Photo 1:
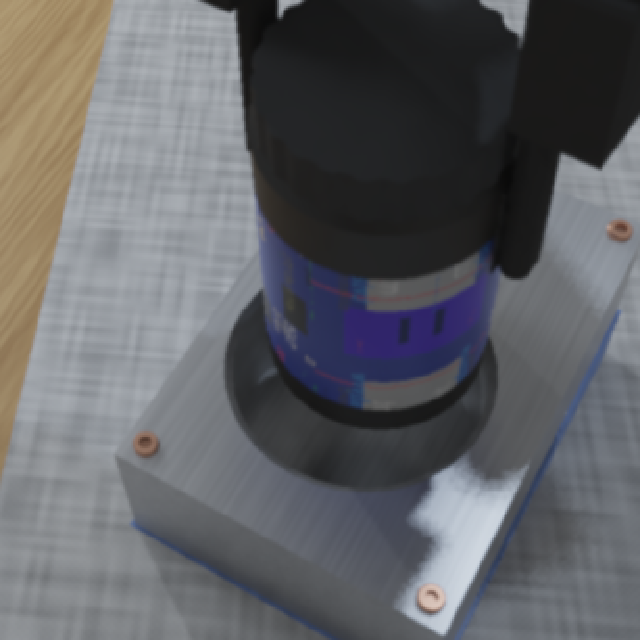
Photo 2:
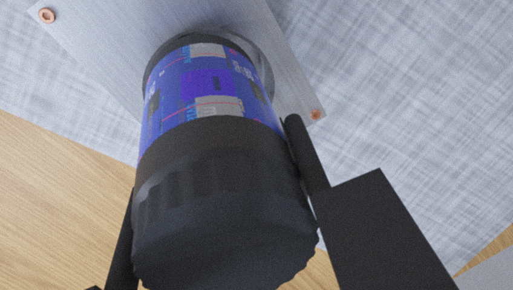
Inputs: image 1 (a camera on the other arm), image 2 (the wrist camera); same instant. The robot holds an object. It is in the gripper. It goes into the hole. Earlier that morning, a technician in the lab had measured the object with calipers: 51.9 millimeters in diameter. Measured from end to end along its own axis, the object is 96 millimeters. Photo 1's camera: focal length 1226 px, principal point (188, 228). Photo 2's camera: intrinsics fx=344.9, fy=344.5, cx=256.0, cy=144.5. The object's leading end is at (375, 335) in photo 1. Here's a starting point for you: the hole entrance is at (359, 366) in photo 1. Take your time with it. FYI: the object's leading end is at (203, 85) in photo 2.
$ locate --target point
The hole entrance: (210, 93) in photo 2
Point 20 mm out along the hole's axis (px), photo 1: (361, 322)
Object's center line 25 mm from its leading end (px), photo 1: (378, 281)
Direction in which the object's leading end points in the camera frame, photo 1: [0.10, 0.56, 0.82]
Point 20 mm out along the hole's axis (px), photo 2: (213, 113)
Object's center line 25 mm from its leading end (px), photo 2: (208, 113)
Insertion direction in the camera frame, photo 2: [-0.17, -0.58, 0.80]
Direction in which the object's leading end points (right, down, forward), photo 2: [-0.19, -0.60, 0.77]
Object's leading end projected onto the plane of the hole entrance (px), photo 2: (203, 81)
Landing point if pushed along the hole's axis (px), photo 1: (375, 344)
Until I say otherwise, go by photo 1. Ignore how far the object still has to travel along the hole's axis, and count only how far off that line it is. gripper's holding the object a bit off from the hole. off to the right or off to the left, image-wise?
to the right
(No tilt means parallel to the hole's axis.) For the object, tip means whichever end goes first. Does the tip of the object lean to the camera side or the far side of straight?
It leans to the far side, by 2°.
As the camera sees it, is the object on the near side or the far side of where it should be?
the far side
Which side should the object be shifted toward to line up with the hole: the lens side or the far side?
the lens side
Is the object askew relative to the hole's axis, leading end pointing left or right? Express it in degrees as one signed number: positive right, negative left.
+1
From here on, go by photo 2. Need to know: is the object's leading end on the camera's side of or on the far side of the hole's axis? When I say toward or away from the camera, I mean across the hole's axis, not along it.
Camera's side
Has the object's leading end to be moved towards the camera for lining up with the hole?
No
